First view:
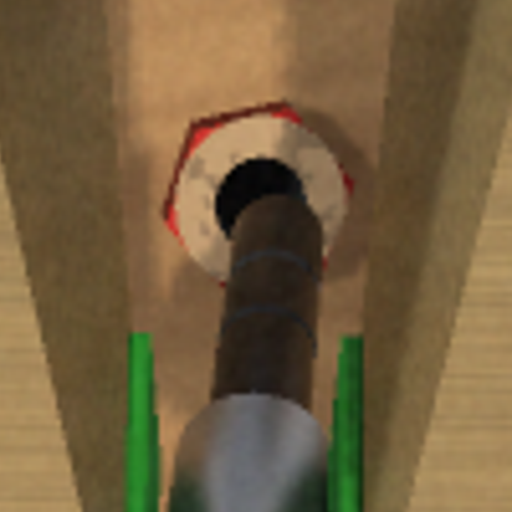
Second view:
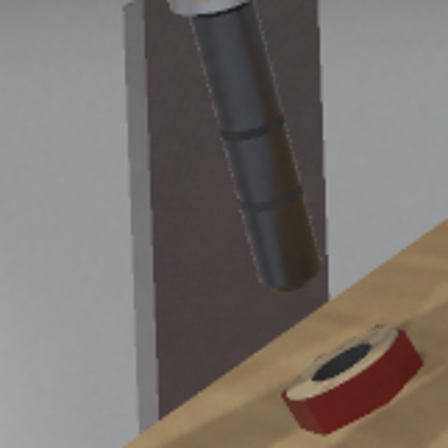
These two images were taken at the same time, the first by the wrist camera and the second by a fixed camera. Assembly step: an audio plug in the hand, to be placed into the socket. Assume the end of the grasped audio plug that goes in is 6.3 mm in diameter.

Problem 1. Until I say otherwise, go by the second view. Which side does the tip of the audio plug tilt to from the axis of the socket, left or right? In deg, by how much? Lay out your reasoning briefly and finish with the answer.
Tip at (293, 281)
20 mm back along its center line: (244, 94)
If it were straight, that would be at (189, 108)
The difference has a component of 54.0 px right
At about 10.39 px/mm, that's 54.0 / 10.39 = 5.2 mm
Its back end leans asin(5.2 / 20) = 15° that way, so its tip points left
Answer: 15° left
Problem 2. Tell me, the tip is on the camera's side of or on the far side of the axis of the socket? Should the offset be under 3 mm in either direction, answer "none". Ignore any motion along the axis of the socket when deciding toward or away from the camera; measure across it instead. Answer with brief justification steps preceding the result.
The second view: tip at (293, 281), socket at (342, 362)
The first view: tip at (279, 231), socket at (260, 204)
Let g be the gap along the axis, d the offset away from the second view's camera, and s the offset to the right in the second view
s ≈ 0.0 mm
In the second view it looks 9.3 mm out along the axis: 0.96 g + 0.27 d = 9.3
In the first view it looks 0.0 mm across the axis (right is positive): 0.78 d - 0.62 s = 0.0
Solving: g = 9.7 mm, d = 0.0 mm
Answer: none
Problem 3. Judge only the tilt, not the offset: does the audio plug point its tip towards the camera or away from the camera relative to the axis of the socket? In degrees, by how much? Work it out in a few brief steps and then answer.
If it were straight, the audio plug would be seen about 77° from end-on
It's seen about 67° from end-on
Its back end leans 77 - 67 = 10° towards the camera, so its tip points away from the camera
Answer: 10° away
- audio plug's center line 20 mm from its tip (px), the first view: (263, 376)
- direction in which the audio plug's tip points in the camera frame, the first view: [0.06, -0.65, 0.76]
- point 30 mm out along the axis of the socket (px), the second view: (188, 105)
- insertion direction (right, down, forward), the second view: [0.49, 0.85, 0.20]
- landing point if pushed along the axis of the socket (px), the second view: (341, 363)
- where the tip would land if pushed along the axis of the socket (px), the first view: (260, 204)
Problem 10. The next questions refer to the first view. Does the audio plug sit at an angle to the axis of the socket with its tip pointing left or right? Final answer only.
right
